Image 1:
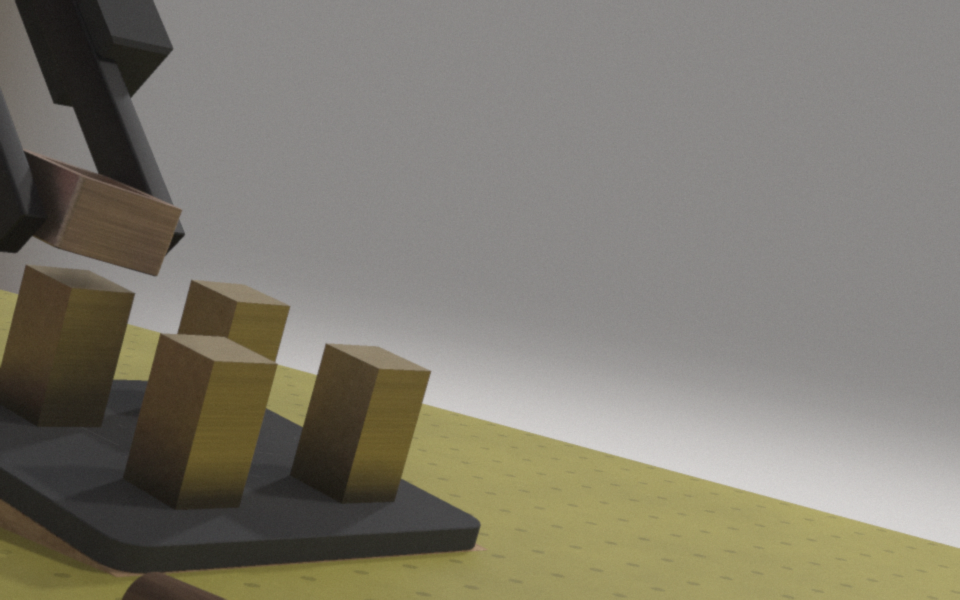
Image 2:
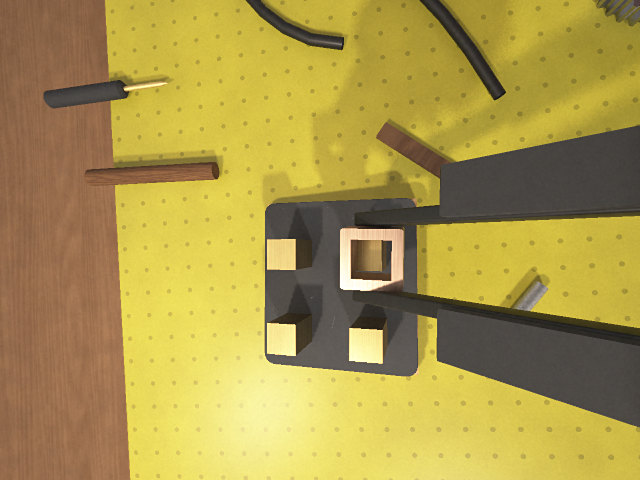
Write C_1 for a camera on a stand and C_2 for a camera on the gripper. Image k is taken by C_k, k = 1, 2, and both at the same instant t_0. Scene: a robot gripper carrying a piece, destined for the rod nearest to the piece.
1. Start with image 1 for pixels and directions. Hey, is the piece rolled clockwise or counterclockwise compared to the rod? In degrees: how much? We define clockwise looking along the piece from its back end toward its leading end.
clockwise, 2°

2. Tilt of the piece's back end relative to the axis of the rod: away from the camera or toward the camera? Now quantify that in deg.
away, 5°

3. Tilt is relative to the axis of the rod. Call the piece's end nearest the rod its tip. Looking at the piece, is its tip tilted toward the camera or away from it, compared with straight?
toward

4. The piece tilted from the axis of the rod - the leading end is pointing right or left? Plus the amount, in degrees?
left, 6°

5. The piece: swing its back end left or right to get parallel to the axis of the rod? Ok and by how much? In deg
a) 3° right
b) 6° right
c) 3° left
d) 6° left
d

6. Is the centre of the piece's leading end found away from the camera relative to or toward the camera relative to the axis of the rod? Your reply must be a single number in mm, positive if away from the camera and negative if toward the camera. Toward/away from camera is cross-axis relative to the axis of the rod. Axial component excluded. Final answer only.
3.6

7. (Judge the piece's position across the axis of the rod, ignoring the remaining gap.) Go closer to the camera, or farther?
Closer.

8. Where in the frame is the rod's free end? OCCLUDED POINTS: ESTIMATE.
(80, 278)

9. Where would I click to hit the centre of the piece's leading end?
(71, 245)

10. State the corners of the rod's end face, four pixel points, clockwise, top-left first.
(25, 264), (88, 270), (135, 293), (71, 288)

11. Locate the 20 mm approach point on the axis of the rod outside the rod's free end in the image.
(107, 172)

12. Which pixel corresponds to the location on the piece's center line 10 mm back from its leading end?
(90, 193)

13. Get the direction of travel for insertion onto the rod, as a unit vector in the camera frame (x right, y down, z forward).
[-0.27, 0.95, 0.15]

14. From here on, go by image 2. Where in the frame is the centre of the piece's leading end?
(374, 254)

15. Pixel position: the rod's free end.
(365, 254)

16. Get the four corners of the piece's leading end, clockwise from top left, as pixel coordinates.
(346, 225), (404, 226), (403, 284), (346, 281)

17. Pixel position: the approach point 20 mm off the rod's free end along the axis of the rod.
(357, 255)

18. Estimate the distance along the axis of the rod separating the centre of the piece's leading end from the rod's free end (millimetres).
5.0 mm

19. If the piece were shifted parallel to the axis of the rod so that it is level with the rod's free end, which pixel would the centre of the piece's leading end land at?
(376, 254)

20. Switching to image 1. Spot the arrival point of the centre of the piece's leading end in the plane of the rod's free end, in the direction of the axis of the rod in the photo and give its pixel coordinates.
(64, 271)

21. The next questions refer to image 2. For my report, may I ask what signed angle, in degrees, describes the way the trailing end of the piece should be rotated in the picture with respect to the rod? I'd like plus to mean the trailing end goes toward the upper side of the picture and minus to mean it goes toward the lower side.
+8°
